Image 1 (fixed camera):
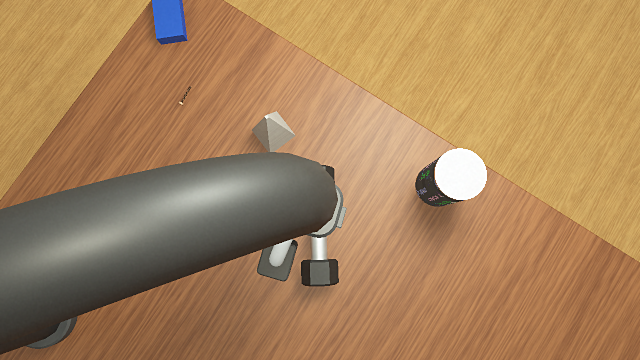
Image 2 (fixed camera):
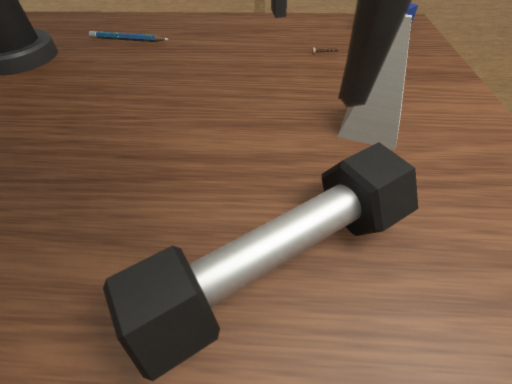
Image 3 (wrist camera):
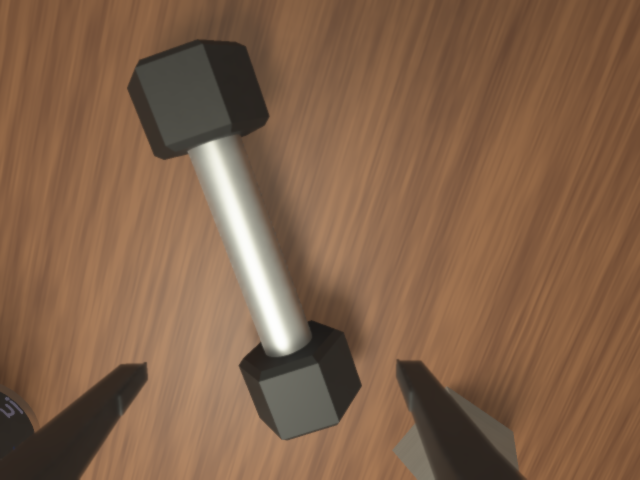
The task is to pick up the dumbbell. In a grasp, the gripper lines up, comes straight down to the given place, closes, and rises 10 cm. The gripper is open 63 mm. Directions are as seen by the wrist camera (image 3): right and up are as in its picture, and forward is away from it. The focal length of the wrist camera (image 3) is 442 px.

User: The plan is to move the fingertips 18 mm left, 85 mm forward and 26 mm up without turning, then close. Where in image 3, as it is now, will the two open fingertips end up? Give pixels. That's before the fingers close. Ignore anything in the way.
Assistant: [181, 255] and [323, 254]

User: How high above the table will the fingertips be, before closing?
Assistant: 31 mm

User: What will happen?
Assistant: It slips out of the fingers as they lift.
